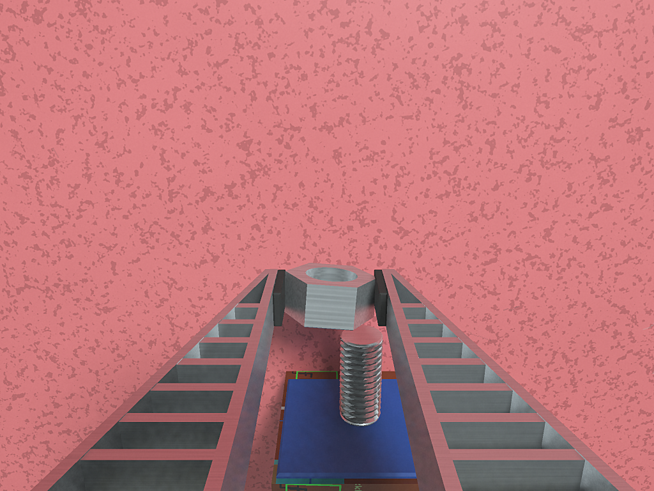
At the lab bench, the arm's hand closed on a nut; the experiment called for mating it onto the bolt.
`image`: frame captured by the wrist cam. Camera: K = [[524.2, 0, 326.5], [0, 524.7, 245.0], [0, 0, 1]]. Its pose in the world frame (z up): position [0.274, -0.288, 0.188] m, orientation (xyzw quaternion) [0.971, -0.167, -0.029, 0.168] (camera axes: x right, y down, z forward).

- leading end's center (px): (328, 314)
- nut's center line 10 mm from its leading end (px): (330, 285)
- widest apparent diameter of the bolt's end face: 40 px
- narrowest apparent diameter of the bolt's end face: 20 px
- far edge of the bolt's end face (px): (361, 324)
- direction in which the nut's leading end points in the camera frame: [-0.08, 0.97, 0.21]
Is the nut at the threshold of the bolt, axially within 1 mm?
no
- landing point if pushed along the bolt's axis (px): (328, 358)
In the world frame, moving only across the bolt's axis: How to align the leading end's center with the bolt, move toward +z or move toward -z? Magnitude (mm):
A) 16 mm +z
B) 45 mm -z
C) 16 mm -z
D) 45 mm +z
C
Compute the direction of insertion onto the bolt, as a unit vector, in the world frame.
[-0.33, -0.94, 0.00]
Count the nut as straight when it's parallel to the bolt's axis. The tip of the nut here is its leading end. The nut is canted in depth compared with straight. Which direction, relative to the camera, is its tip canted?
Toward the camera
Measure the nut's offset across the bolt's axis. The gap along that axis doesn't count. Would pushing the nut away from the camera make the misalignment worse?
No
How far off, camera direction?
17 mm too close to the camera.
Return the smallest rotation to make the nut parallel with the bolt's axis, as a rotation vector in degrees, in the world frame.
[7, -2, 4]
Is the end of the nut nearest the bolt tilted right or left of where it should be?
left
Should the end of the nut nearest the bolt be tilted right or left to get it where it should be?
right
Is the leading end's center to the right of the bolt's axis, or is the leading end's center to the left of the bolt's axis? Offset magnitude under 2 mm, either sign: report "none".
left
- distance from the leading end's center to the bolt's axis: 20 mm
